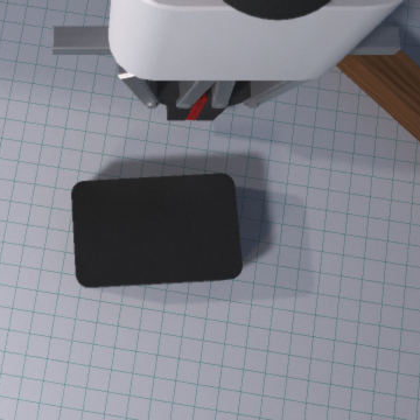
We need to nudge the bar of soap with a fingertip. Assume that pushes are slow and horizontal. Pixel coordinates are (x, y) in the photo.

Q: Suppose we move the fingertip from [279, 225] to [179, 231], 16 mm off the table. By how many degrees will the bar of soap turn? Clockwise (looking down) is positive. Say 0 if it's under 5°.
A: 0
